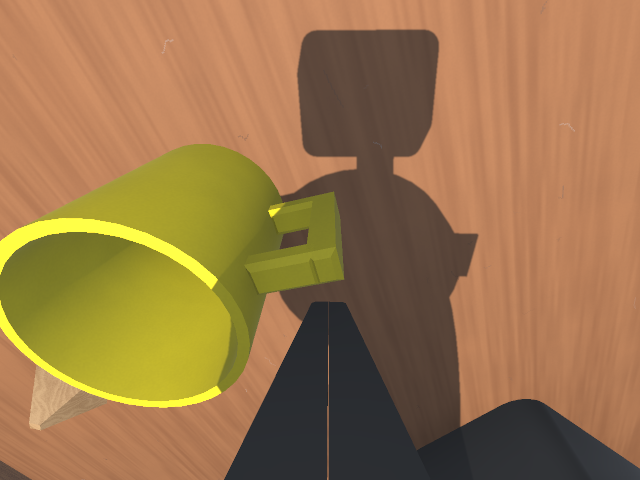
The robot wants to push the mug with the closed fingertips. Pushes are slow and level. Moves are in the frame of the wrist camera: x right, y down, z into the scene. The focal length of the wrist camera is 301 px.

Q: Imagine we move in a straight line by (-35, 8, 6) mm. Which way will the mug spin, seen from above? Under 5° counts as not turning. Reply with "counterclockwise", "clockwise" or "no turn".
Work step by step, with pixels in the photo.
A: The push goes from (328, 306) to (215, 328).
In the photo, it goes mostly left.
The center of mass is at (202, 247). Projected to the push's height, it's at (153, 313).
The push's line passes below the center of mass.
Pushing left, below the center of mass, turns it clockwise.
Answer: clockwise
